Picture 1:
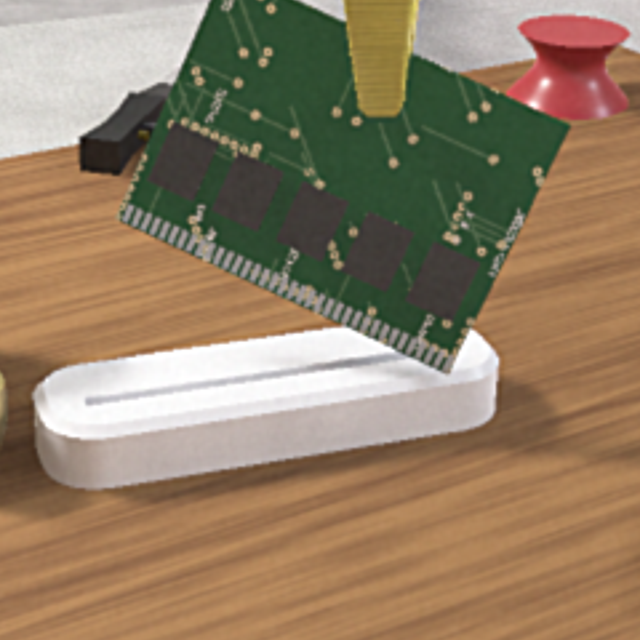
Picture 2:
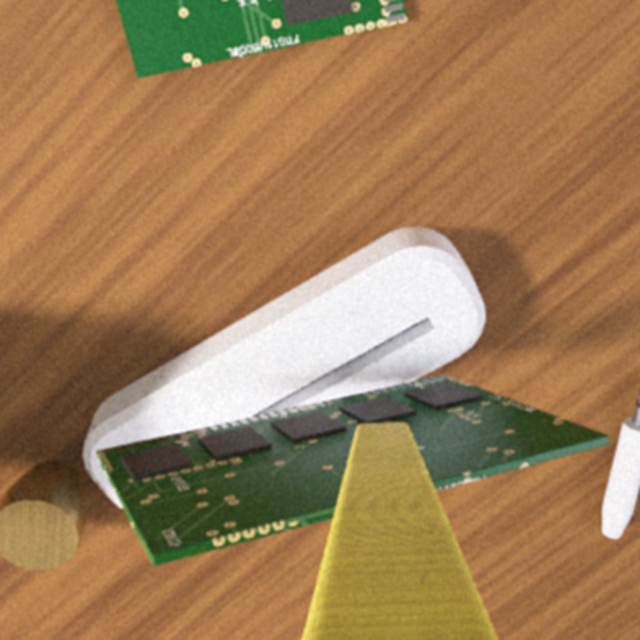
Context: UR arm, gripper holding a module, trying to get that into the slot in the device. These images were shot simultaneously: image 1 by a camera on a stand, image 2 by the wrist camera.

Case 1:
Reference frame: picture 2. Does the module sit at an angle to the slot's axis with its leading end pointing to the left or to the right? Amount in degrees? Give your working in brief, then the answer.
Leading end at (282,413)
30 mm back along its center line: (339,452)
If it were straight, that would be at (280,510)
The difference has a component of 58.0 px to the right
At about 5.92 px/mm, that's 58.0 / 5.92 = 9.8 mm
Its tail end leans asin(9.8 / 30) = 19° that way, so its leading end points to the left
Answer: left, 19 deg
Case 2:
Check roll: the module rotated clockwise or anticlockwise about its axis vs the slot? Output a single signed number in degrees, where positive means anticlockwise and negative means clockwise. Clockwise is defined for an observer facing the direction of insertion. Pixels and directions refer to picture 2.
-29
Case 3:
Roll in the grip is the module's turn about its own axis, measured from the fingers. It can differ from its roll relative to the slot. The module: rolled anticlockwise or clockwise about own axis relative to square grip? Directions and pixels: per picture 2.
clockwise
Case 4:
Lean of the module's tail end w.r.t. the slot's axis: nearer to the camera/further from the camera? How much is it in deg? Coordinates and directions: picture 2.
nearer, 20 deg
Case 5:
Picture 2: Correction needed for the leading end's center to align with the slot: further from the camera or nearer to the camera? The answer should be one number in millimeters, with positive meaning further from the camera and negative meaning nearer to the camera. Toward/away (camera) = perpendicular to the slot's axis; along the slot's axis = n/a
7.3
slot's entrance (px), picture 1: (269,374)
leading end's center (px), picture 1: (280,296)
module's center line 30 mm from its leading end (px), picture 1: (344,159)
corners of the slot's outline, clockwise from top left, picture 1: (83,397), (439,345), (446,352), (87,406)
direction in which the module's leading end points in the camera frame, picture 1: [-0.41, 0.89, 0.20]
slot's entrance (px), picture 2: (281,407)
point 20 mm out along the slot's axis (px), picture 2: (280,462)
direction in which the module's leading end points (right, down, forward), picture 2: [-0.36, -0.05, 0.93]
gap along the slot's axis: 13.9 mm
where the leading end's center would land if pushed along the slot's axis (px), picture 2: (282,377)
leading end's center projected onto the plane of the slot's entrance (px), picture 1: (279,357)
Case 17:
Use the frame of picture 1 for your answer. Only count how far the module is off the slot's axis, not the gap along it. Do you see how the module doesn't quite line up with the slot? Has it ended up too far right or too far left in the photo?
It's ended up too far right.
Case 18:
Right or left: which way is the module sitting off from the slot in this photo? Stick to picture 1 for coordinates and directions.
right
